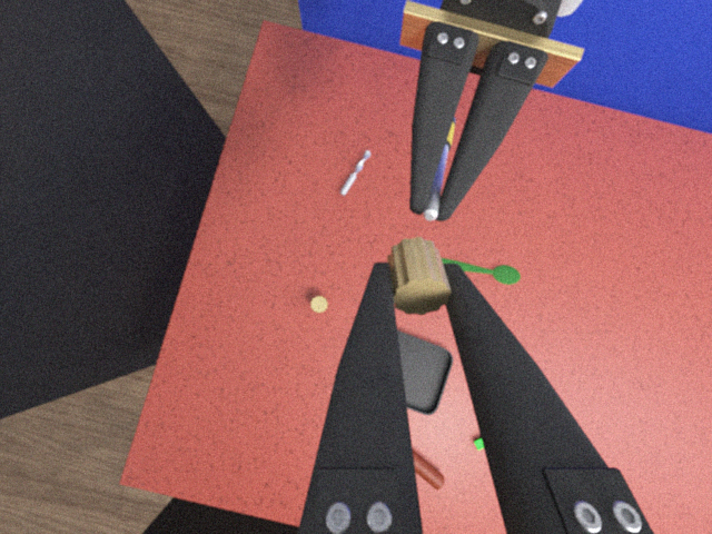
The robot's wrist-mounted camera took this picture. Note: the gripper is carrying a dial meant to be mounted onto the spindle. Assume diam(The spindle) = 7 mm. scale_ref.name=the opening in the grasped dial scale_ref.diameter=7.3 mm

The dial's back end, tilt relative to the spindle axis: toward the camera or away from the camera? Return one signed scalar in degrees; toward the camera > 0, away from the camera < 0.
6
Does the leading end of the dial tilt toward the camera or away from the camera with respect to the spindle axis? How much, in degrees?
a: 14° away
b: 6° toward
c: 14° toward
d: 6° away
d
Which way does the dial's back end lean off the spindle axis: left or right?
Right
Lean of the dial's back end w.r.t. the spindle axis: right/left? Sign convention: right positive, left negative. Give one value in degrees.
16
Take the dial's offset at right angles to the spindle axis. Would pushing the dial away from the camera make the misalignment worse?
No
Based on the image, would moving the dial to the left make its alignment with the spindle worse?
Yes
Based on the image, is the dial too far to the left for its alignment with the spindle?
Yes
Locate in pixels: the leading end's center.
(412, 256)
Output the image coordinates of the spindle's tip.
(429, 216)
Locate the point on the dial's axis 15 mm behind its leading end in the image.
(418, 282)
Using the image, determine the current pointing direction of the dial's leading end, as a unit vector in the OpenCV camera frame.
[-0.01, -0.71, 0.71]
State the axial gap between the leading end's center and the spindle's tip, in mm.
30.7 mm
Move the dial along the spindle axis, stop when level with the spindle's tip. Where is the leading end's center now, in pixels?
(422, 211)
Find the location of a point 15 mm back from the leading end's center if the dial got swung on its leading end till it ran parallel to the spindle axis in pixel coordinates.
(406, 283)
